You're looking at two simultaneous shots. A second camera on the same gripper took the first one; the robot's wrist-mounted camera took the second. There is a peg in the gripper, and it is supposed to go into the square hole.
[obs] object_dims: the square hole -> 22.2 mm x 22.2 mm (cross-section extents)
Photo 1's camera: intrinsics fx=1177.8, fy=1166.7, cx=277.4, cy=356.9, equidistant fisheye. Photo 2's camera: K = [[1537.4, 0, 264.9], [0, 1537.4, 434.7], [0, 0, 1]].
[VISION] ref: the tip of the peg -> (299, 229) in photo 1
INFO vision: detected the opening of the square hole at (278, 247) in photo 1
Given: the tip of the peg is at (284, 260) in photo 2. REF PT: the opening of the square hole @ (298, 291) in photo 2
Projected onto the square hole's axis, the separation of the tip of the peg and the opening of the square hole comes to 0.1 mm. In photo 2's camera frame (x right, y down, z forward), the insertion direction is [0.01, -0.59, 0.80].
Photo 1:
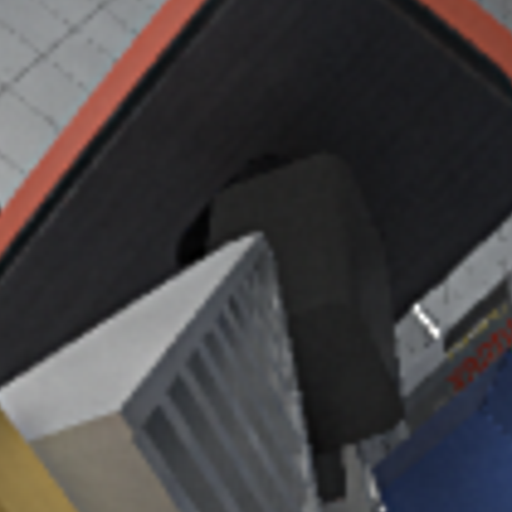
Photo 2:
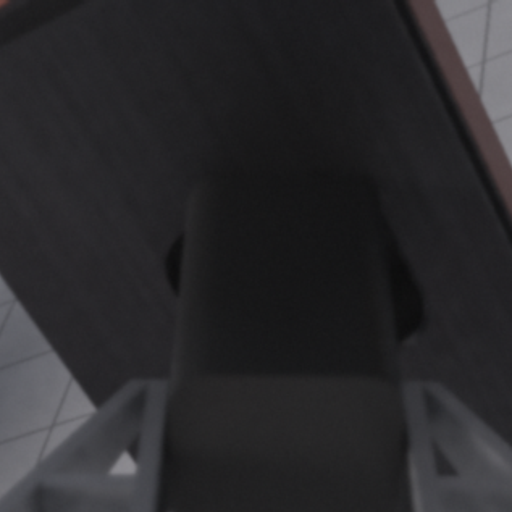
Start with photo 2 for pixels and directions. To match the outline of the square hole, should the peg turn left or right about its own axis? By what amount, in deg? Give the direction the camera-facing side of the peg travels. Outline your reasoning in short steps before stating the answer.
Across its tip, its midline runs from (189, 259) to (378, 261)
Matched to the square hole, that would run from (201, 297) to (369, 222)
So it's rolled about 28° right
Answer: left, 28°

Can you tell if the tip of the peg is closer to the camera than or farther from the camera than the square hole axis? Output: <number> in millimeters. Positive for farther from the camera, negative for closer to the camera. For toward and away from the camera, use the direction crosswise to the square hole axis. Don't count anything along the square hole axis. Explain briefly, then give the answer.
Photo 2: tip at (284, 260), square hole at (298, 291)
Photo 1: tip at (299, 229), square hole at (278, 247)
Let g be the gap along the axis, d the offset away from photo 2's camera, and s the offset to the right in photo 2
s ≈ -1.5 mm
In photo 2 it looks -3.2 mm out along the axis: 0.52 g + 0.86 d + 0.01 s = -3.2
In photo 1 it looks 2.8 mm across the axis (right is positive): -0.9 d + 0.43 s = 2.8
Solving: g = 0.2 mm, d = -3.8 mm
Answer: -3.8

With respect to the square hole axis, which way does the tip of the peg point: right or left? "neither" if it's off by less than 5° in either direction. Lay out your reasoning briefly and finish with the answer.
Tip at (284, 260)
30 mm back along its center line: (285, 433)
If it were straight, that would be at (285, 433)
The difference has a component of 0.0 px left
At about 11.46 px/mm, that's 0.0 / 11.46 = 0.0 mm
Its tail end leans asin(0.0 / 30) = 0° that way
Answer: neither
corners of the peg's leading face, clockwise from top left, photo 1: (203, 196), (339, 145), (391, 261), (262, 306)
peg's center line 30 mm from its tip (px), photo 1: (301, 360)
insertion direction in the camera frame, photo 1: [0.01, -0.59, 0.80]
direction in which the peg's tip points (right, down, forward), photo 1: [0.01, -0.59, 0.80]
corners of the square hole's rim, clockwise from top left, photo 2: (154, 251), (348, 161), (439, 329), (254, 407)
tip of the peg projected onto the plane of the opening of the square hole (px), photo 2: (283, 259)
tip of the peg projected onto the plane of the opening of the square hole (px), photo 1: (299, 228)
